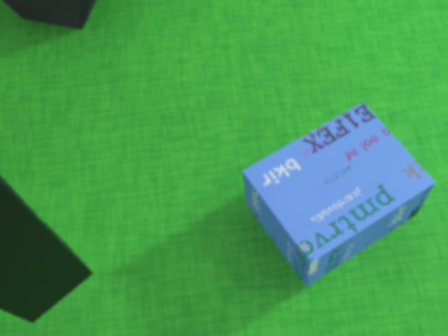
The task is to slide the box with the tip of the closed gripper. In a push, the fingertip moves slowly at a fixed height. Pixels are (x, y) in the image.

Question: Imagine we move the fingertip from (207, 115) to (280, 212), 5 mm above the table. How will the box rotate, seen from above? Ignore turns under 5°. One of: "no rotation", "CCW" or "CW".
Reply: CCW
